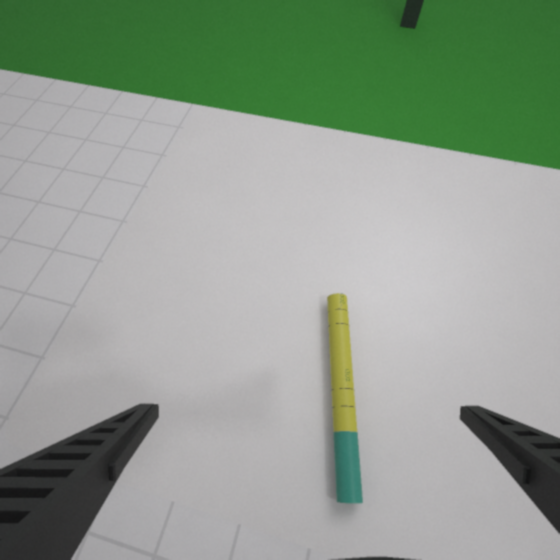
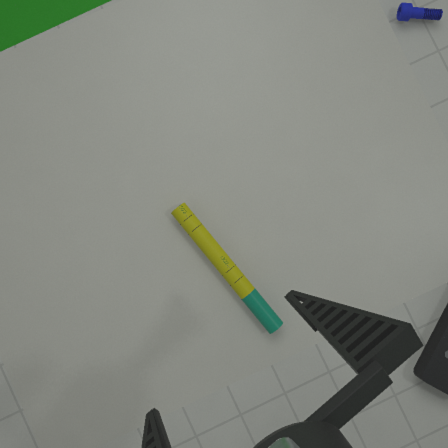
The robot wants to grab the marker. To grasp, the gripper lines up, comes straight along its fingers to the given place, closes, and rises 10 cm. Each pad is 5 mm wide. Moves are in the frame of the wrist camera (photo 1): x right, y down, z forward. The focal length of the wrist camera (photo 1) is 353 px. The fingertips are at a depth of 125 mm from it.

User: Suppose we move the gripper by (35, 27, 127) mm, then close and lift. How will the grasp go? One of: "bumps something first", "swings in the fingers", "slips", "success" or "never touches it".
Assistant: success

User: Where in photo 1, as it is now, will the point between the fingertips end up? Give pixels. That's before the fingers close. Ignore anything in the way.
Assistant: (342, 382)

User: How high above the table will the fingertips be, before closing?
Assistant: 9 mm

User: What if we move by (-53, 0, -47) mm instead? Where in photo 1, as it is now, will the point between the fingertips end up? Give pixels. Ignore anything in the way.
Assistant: (87, 491)

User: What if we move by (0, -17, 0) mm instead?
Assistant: (310, 363)
